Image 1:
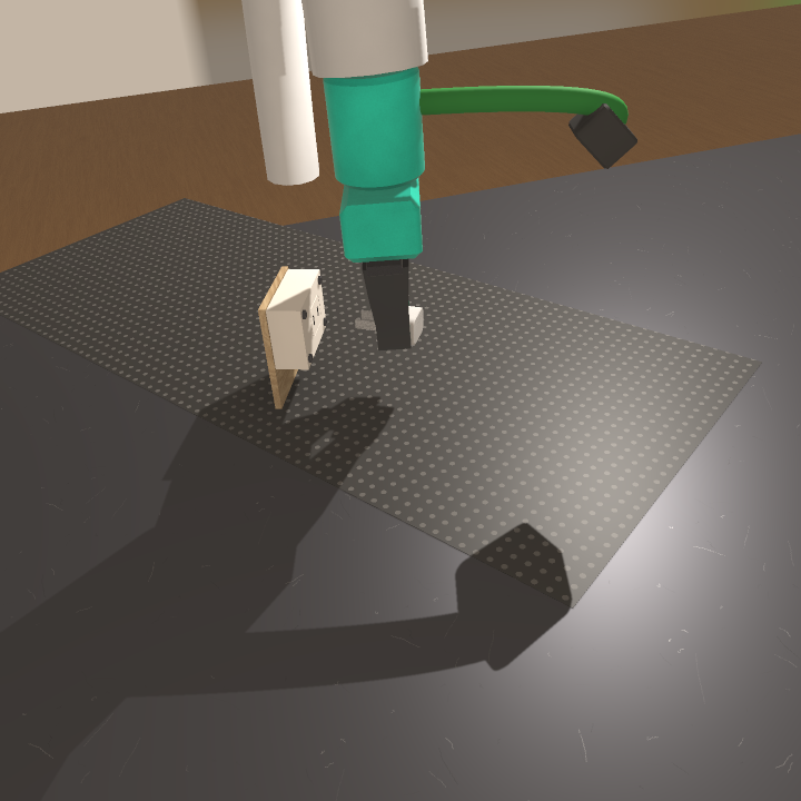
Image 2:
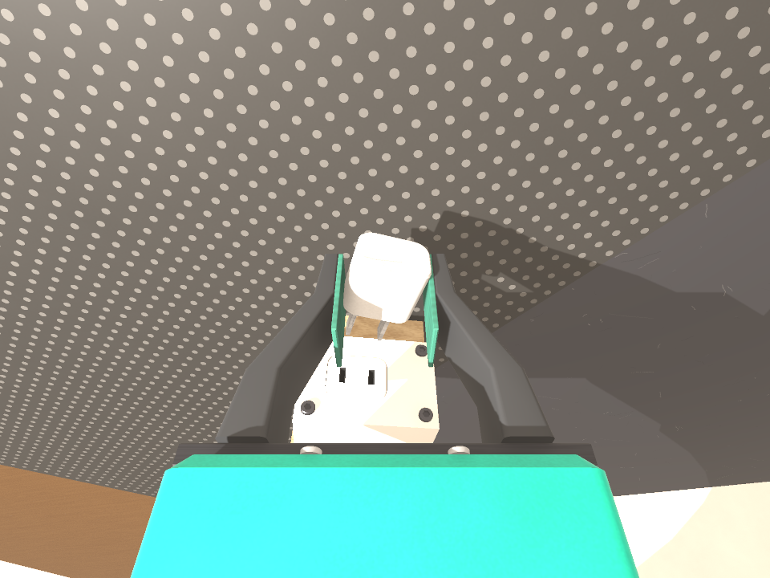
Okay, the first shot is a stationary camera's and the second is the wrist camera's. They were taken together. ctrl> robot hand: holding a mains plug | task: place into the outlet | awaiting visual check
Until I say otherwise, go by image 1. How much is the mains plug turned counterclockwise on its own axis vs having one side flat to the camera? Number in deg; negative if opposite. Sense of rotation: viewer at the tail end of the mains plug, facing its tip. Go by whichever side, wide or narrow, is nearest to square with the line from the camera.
+31

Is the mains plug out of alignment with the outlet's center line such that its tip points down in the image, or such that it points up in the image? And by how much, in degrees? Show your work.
Tip at (358,318)
30 mm back along its center line: (400,324)
If it were straight, that would be at (402,319)
The difference has a component of 4.7 px down in the image
At about 1.51 px/mm, that's 4.7 / 1.51 = 3.1 mm
Its tail end leans asin(3.1 / 30) = 6° that way, so its tip points up in the image
Final answer: Up, 6 degrees

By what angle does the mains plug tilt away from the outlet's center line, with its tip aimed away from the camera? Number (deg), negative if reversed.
+8

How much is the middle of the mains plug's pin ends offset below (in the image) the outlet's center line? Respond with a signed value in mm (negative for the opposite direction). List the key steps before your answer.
Tip at (358,318), outlet at (315,315)
Gap along the axis ≈ 29.0 mm
Pushed straight in, it lands at (316,318)
Its miss has a component of 2.9 px down in the image
Scale that way ≈ 1.48 px/mm
Offset = 2.9 / 1.48 = 2.0 mm
Final answer: +2.0

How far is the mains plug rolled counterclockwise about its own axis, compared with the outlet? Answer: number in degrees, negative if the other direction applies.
0

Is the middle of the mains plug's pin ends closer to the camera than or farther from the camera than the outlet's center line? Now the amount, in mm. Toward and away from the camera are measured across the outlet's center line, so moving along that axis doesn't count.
Farther, 0.8 mm

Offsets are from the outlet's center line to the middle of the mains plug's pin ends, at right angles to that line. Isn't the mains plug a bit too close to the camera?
No
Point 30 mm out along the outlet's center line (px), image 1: (359,316)
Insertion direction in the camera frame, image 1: [-0.99, -0.02, 0.14]
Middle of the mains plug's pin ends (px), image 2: (363,332)
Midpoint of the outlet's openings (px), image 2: (357,376)
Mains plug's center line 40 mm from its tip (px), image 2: (393,259)
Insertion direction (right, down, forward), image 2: [-0.12, 0.68, 0.73]
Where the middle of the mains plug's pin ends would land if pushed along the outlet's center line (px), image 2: (357,371)
